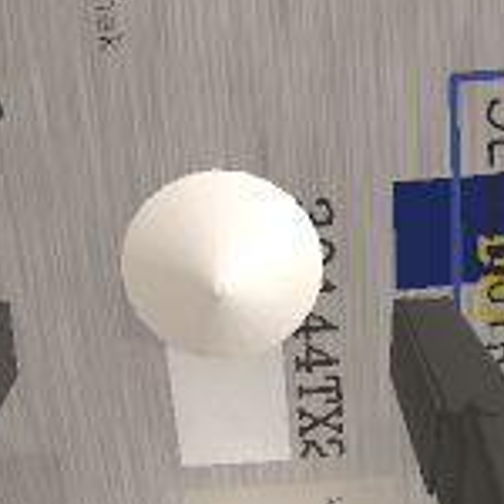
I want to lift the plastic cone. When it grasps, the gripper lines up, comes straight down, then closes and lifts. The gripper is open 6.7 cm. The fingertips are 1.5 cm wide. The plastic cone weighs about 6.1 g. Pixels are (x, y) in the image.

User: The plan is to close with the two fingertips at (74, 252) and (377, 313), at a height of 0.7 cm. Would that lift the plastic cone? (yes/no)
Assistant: no
